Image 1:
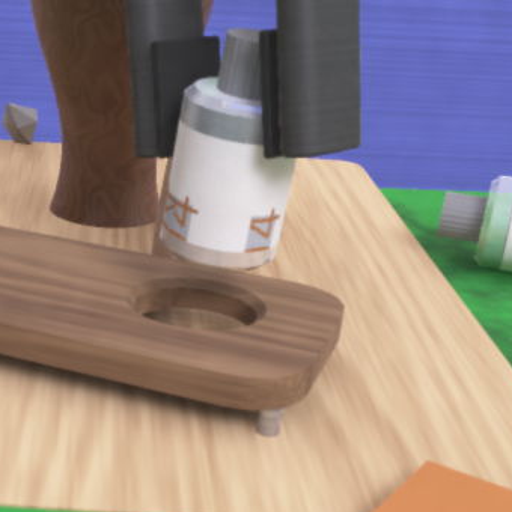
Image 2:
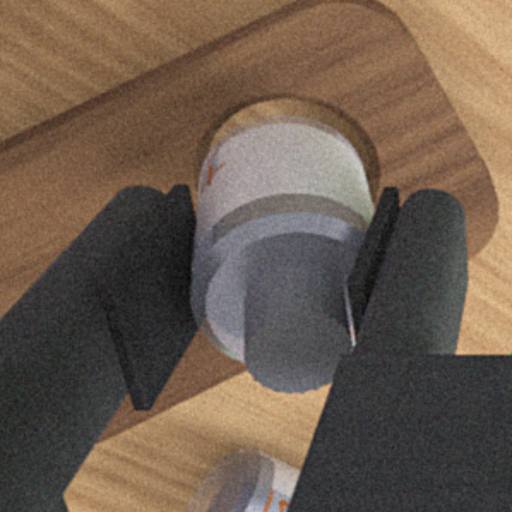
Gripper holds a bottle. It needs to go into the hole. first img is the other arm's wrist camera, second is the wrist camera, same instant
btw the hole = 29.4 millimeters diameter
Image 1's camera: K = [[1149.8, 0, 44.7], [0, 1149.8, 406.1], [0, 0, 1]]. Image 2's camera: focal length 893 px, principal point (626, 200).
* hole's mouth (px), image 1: (195, 302)
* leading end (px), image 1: (216, 251)
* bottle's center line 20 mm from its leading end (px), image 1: (232, 169)
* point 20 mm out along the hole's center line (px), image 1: (205, 221)
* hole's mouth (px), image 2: (289, 174)
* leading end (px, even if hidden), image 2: (284, 180)
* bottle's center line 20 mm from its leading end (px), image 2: (289, 238)
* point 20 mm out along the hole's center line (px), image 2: (284, 229)
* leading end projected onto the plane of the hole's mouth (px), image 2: (287, 151)
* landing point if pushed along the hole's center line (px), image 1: (210, 298)

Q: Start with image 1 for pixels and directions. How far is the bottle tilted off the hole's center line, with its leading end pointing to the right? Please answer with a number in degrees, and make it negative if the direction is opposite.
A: -4

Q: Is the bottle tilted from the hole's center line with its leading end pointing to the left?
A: yes

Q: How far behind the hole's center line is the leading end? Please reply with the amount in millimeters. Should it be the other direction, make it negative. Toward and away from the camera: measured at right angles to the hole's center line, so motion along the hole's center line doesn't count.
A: 3.7

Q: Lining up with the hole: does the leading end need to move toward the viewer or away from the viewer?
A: toward

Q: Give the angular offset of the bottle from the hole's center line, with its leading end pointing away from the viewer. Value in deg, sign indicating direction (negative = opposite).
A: 3

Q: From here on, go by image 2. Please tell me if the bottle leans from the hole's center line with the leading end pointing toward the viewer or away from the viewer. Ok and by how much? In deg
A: 1 degree away
